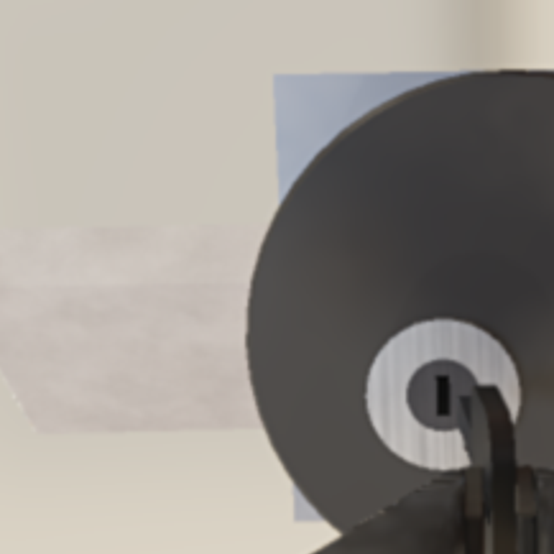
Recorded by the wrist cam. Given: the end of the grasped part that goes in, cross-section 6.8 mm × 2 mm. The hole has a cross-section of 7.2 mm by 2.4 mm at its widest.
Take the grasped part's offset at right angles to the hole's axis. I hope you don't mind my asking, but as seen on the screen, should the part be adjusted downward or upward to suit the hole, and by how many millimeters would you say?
Downward, 1.7 mm
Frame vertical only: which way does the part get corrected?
Toward the bottom
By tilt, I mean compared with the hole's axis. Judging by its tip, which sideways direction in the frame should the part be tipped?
Right
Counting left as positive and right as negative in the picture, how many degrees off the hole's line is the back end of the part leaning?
-6°
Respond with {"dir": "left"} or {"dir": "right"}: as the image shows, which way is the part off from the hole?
{"dir": "right"}
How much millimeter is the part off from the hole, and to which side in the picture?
3.8 mm to the right
